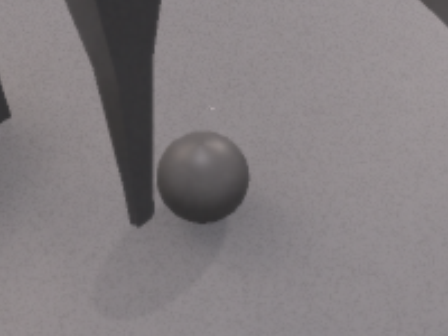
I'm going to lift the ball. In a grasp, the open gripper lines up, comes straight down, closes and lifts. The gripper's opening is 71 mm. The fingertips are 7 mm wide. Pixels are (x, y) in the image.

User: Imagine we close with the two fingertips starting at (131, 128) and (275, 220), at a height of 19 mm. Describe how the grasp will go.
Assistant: It's held firmly, and lifts cleanly.
